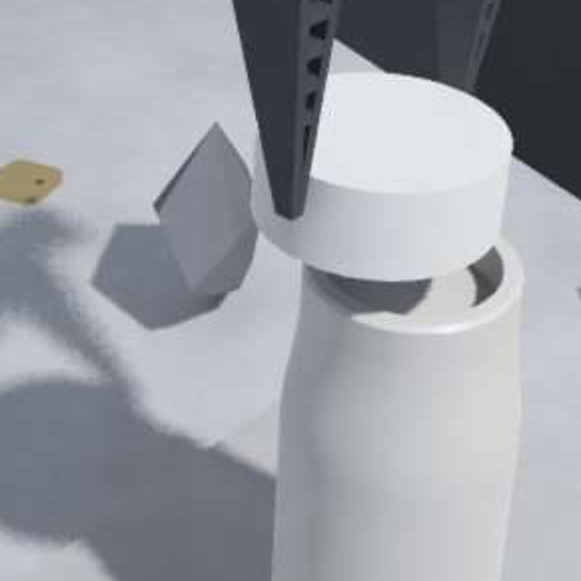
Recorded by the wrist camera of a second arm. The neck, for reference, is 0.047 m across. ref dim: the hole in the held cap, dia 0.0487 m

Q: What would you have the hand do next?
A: Shift the held cap 8.7 mm to the right and 0.7 mm away from the viewer. Then slide it straight on.

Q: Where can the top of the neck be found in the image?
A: (413, 260)

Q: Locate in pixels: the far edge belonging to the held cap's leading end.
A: (382, 150)

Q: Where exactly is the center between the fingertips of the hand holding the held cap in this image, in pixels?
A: (377, 160)

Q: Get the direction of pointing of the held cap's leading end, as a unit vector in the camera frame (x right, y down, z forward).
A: [-0.10, 0.93, 0.36]

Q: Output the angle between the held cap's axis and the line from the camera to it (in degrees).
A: 59

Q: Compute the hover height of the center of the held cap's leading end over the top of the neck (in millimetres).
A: 12.2

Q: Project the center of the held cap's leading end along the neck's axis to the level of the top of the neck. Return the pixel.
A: (372, 259)

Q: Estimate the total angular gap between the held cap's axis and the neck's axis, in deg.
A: 2
